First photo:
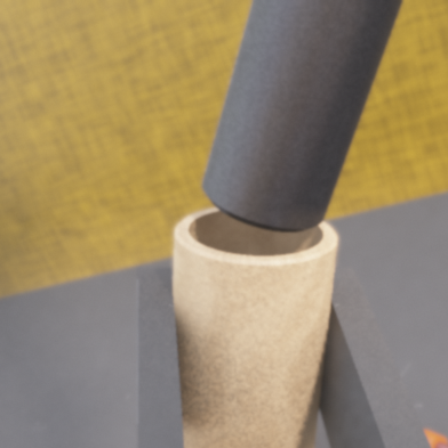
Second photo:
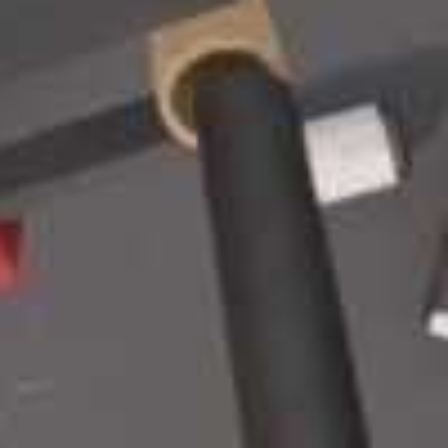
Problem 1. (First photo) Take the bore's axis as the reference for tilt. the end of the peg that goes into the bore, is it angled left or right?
left

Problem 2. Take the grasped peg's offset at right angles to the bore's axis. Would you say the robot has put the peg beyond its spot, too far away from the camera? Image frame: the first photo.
Yes

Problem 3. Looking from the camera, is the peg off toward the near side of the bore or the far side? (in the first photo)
Far side

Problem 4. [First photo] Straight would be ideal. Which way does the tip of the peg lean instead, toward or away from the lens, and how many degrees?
Away from the lens, 2°
